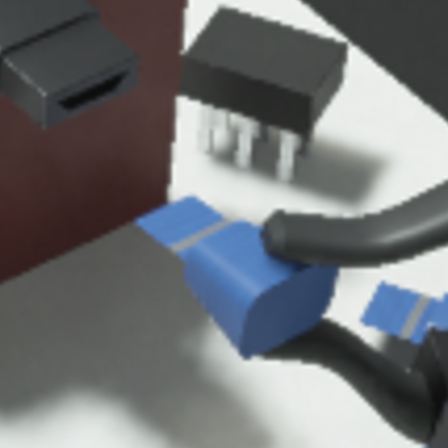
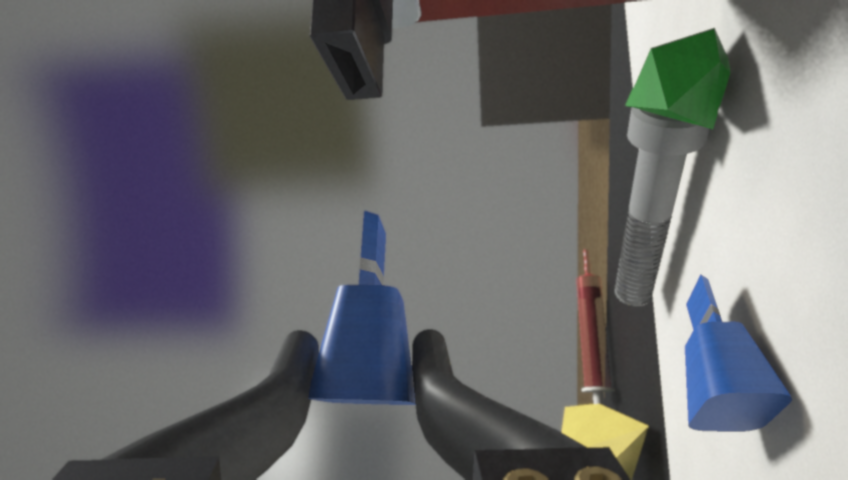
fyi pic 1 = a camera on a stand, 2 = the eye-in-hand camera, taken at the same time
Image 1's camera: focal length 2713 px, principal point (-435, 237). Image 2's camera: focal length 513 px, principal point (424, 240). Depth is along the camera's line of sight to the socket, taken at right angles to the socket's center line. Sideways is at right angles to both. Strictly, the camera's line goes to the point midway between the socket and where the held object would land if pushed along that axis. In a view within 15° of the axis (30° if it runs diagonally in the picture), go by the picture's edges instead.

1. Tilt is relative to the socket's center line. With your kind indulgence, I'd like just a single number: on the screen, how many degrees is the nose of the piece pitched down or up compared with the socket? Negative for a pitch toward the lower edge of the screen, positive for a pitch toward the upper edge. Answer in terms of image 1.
-4°
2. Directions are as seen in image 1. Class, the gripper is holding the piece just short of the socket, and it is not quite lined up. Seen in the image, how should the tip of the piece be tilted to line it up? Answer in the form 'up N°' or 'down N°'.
up 4°
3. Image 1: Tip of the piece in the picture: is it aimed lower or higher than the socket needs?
lower
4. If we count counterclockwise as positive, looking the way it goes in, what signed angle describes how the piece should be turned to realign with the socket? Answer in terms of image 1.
5°
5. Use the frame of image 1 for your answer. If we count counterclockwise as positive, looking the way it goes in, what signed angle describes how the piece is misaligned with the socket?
-5°
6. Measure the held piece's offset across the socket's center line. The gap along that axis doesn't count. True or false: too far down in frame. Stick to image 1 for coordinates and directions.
True
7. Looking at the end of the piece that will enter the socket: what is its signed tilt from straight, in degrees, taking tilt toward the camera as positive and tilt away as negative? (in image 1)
2°
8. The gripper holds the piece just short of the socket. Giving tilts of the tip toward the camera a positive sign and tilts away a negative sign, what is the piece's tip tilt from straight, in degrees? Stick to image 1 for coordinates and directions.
+2°
